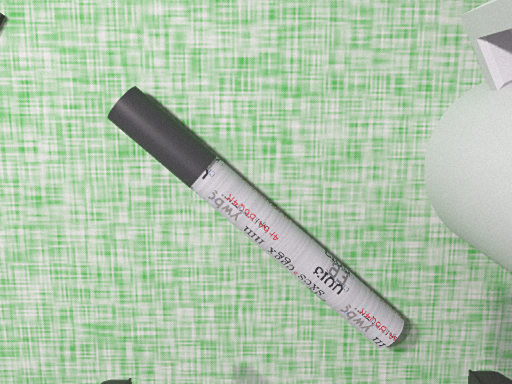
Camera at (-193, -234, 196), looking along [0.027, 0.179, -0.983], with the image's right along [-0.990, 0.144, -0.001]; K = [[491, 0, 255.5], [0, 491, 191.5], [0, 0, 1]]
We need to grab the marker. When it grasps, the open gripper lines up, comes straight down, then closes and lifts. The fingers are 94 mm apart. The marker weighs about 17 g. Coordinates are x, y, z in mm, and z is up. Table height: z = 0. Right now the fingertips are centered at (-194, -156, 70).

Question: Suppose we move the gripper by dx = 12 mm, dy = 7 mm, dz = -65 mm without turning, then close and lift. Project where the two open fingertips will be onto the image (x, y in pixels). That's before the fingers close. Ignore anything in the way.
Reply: (145, 315) and (373, 309)

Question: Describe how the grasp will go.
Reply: A finger hits the marker on the way in.
